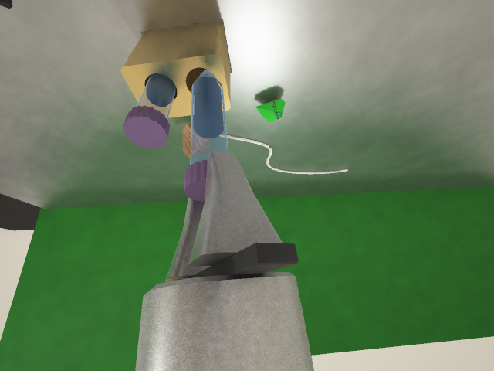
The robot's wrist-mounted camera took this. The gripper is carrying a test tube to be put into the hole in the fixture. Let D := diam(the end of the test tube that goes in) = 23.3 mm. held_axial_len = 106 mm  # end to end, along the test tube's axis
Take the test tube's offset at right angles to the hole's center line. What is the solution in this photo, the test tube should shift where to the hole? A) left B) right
A
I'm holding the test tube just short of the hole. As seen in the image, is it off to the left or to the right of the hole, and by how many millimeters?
To the right, 3.1 mm
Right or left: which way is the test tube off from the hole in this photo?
It's off to the right.
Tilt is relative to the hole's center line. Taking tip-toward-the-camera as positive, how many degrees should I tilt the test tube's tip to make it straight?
-7 degrees
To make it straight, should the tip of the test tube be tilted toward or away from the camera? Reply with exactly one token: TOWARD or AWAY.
AWAY
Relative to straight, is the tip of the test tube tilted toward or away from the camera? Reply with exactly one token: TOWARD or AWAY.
TOWARD
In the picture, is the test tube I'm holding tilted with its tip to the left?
Yes
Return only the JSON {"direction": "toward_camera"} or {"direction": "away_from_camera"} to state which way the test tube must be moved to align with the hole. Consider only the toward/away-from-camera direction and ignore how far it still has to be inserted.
{"direction": "away_from_camera"}
